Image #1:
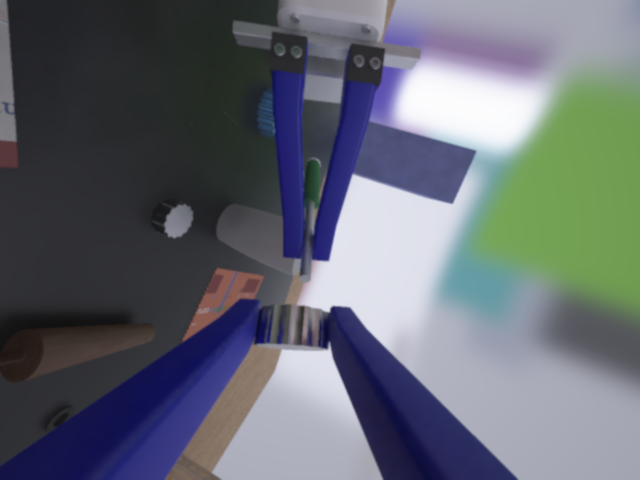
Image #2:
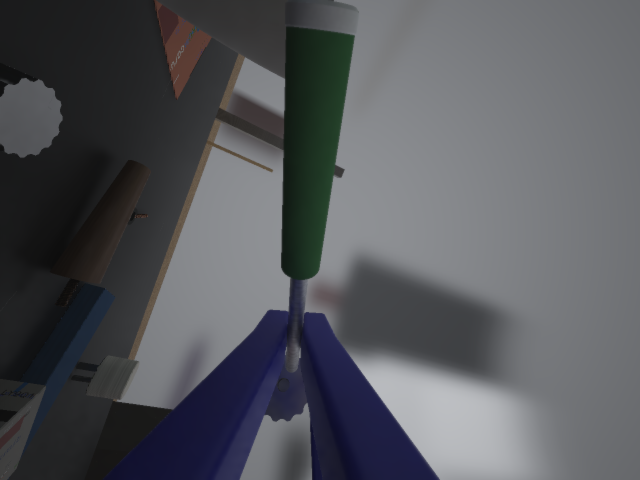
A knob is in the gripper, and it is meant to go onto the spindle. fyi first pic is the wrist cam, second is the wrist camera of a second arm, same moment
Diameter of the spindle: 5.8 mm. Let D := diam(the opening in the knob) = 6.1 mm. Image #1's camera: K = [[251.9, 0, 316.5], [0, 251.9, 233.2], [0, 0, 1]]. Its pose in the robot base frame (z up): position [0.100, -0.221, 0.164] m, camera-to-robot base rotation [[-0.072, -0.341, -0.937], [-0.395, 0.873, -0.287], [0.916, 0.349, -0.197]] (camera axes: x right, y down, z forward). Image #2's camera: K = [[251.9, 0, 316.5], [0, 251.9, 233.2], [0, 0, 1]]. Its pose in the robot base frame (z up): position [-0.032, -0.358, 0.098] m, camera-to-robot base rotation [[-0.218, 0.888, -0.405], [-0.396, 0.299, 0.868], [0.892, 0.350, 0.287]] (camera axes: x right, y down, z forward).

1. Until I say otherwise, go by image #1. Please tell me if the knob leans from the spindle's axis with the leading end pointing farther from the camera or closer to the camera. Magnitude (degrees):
closer, 20 degrees
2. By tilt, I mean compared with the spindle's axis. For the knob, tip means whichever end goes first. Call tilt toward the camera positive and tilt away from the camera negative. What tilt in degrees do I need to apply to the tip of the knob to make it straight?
-20°
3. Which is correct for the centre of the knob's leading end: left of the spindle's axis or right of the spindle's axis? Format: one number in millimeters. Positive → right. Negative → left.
-3
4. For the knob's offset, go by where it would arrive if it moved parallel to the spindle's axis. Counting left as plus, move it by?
-3 mm
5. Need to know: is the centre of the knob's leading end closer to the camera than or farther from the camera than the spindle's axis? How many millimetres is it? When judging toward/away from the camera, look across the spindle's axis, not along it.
closer, 1 mm
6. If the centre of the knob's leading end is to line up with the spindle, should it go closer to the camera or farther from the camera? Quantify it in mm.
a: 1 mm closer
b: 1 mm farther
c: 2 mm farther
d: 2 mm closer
b
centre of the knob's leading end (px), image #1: [295, 312]
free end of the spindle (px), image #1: [305, 278]
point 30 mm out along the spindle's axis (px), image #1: [300, 338]
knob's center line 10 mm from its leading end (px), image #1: [292, 337]
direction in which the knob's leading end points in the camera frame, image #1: [0.06, -0.88, 0.48]
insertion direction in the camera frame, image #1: [0.02, -0.66, 0.75]
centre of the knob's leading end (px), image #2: [283, 384]
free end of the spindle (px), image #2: [291, 365]
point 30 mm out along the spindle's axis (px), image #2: [289, 392]
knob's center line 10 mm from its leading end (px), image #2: [283, 385]
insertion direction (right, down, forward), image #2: [0.10, -0.79, -0.60]
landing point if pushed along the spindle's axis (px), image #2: [284, 367]
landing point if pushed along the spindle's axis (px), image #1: [298, 277]
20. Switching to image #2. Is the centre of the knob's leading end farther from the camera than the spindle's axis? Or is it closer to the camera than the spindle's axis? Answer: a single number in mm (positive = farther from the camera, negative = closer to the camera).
-1
